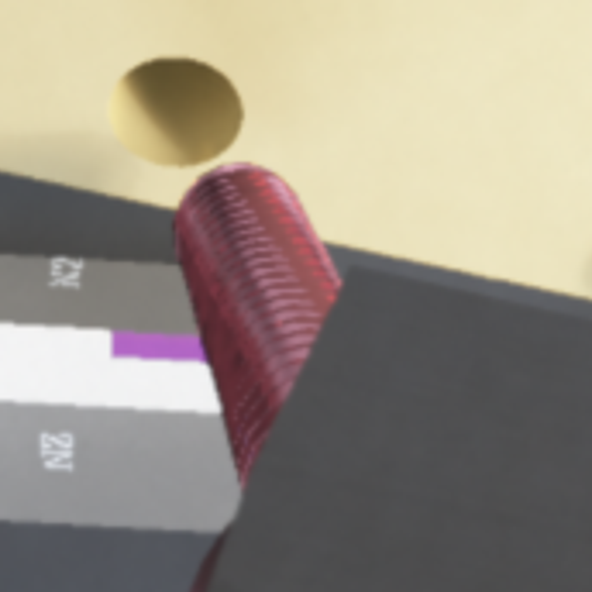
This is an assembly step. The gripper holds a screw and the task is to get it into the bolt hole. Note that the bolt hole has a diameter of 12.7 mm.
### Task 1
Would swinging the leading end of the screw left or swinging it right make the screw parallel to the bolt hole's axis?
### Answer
Right

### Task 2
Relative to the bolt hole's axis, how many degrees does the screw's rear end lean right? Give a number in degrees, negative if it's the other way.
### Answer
8

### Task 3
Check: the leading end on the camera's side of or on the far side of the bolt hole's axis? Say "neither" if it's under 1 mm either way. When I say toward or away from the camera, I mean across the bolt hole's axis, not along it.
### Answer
Far side

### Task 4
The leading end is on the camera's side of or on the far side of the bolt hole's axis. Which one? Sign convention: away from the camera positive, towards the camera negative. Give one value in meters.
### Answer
0.0027

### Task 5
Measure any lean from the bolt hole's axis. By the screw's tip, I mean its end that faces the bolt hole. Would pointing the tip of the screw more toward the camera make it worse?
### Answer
No

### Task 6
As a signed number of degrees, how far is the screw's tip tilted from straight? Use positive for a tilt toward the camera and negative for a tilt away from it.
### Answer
-19°

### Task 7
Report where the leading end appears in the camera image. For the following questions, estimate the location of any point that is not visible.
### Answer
[237, 223]

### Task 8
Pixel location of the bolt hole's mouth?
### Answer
[176, 113]

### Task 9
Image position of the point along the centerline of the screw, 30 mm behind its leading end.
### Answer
[288, 358]

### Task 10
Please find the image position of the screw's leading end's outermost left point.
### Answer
[173, 220]

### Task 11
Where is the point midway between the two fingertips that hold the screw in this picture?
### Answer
[385, 538]

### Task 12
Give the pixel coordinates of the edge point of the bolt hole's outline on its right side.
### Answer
[243, 118]

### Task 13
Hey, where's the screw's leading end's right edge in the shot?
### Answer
[301, 225]

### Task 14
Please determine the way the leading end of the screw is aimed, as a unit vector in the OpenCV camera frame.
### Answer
[-0.14, -0.26, 0.96]

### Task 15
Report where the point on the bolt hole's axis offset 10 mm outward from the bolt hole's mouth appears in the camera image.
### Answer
[169, 176]

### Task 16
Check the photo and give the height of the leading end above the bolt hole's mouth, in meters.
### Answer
0.0125 m

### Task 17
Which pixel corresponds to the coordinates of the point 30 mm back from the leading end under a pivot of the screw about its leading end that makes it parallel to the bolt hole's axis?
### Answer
[224, 467]

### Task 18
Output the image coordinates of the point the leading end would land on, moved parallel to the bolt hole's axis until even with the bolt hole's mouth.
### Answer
[242, 142]

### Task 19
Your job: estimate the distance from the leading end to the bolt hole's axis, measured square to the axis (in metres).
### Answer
0.0070 m
